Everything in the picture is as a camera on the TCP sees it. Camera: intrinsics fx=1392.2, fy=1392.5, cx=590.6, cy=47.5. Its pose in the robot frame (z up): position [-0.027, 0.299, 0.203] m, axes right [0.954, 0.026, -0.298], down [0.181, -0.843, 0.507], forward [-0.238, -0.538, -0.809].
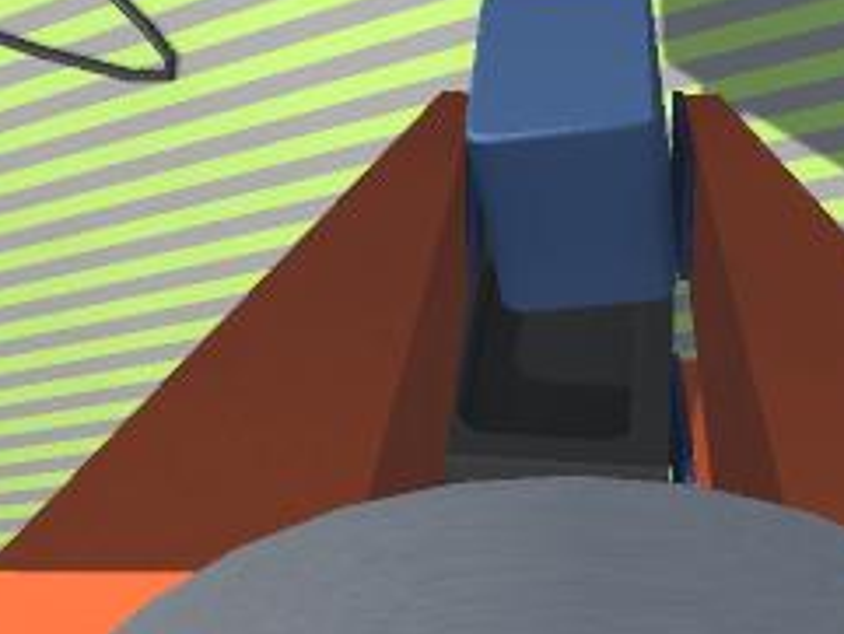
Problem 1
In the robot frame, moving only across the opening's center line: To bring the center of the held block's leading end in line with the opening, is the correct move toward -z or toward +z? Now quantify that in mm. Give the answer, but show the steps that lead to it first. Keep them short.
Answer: Move to the right ≈ -4.5 mm, along [0.95, 0.01, -0.30]
Move away from the viewer ≈ 4.9 mm, along [-0.30, 0.04, -0.95]
z: -4.5 × -0.3 + 4.9 × -0.95 = -3.3 mm
=> 3.3 mm -z
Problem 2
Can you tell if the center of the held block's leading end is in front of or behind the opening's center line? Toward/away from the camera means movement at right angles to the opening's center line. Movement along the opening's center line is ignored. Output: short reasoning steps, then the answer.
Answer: Leading end at (590, 216), opening at (556, 333)
Gap along the axis ≈ 26.6 mm
Pushed straight in, it lands at (587, 359)
Its miss has a component of 26.1 px toward the viewer
Scale that way ≈ 5.28 px/mm
Offset = 26.1 / 5.28 = 4.9 mm
=> In front
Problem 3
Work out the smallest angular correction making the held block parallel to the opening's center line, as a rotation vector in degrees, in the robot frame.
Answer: [-1, 0, -8]
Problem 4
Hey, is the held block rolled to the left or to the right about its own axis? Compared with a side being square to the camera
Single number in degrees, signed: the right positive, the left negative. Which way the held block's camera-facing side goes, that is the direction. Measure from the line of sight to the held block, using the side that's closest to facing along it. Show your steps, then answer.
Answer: Across its leading end, its midline runs from (512, 223) to (668, 209)
Square to the camera, that would run from (512, 229) to (667, 203)
So it's rolled about 6° to the left
=> -6
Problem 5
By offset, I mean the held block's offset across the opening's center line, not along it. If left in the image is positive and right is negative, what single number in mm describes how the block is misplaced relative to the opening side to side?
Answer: -4.5 mm
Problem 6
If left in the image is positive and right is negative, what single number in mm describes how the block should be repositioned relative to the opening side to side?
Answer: +4.5 mm
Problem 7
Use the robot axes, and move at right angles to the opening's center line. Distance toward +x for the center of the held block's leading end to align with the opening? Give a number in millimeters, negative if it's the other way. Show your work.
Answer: Move to the right ≈ -4.5 mm, along [0.95, 0.01, -0.30]
Move away from the viewer ≈ 4.9 mm, along [-0.30, 0.04, -0.95]
x: -4.5 × 0.95 + 4.9 × -0.3 = -5.7 mm
=> -5.7
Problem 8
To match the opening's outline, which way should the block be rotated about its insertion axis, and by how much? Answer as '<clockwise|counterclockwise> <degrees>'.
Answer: clockwise 3
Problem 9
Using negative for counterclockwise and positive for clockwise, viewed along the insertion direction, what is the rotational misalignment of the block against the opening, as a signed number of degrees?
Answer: -3°
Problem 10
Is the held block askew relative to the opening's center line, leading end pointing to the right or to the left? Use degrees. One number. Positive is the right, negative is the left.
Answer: 8
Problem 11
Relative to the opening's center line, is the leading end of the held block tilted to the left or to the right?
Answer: Right
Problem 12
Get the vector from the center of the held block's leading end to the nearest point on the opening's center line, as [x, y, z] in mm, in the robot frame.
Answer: [-5.7, 0.1, -3.4]
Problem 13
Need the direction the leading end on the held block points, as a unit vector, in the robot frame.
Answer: [0.14, -0.99, -0.06]
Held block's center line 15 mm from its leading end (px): (575, 124)
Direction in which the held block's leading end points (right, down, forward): [0.12, 0.83, 0.55]
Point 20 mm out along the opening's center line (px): (556, 228)
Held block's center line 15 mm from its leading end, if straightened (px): (592, 125)
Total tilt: 8°
